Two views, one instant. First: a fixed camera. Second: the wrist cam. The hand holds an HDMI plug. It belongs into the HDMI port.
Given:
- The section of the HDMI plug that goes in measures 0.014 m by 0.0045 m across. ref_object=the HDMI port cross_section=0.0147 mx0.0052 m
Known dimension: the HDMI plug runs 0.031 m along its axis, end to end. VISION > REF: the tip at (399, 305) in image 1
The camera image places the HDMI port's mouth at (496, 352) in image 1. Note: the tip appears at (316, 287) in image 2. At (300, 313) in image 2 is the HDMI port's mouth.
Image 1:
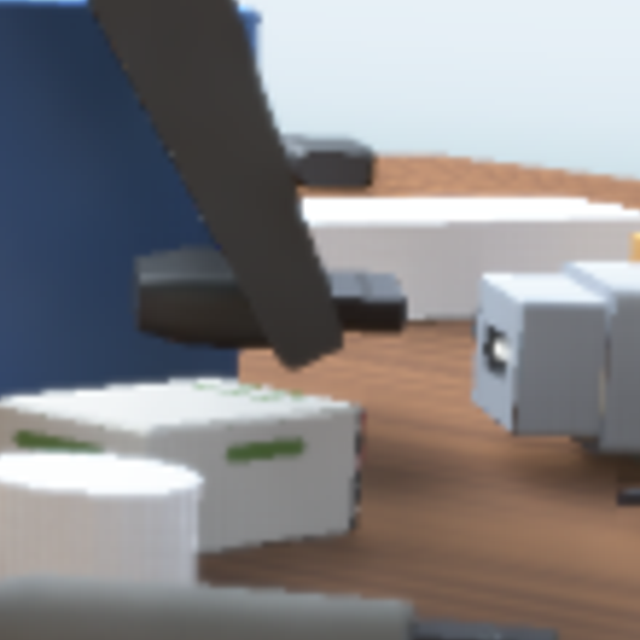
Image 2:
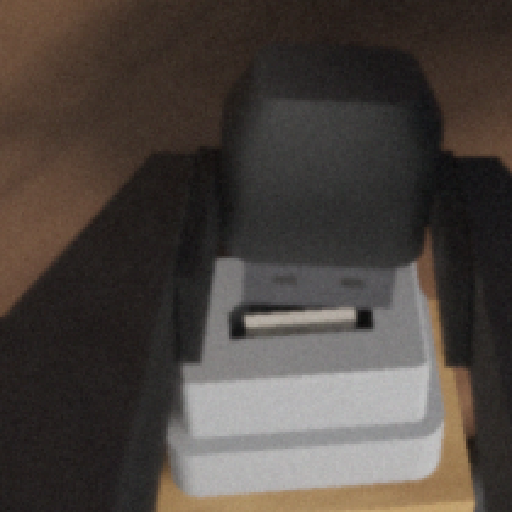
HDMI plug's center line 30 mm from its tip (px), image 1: (140, 294)
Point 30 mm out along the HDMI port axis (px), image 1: (239, 341)
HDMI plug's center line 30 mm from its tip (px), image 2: (337, 78)
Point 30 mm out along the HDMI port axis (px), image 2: (298, 126)
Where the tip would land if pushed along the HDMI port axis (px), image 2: (316, 352)
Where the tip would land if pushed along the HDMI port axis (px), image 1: (497, 310)
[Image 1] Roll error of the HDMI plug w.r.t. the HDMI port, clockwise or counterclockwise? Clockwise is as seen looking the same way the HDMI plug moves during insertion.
Clockwise
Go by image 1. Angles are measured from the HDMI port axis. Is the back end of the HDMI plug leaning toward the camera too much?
No
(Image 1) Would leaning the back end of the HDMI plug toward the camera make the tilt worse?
No
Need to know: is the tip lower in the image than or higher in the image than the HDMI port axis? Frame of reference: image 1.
Higher
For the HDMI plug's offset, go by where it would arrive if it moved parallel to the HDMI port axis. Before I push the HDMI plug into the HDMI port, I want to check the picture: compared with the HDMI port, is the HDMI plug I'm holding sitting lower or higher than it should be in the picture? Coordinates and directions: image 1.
higher
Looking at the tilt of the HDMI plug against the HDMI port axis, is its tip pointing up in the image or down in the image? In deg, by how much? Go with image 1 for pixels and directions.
0 degrees
